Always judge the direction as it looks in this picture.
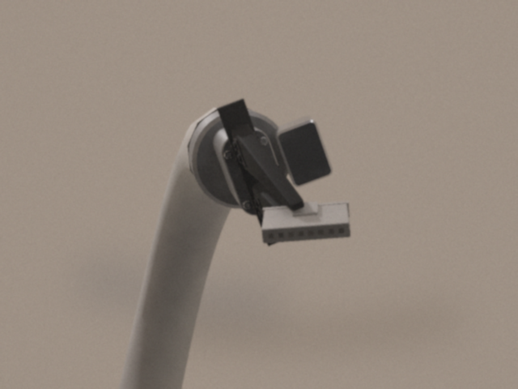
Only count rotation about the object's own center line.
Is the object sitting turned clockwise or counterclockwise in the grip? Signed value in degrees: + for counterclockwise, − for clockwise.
-13
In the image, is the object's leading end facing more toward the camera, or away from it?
toward
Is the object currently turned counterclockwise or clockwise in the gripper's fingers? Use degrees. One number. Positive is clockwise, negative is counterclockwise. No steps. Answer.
+13
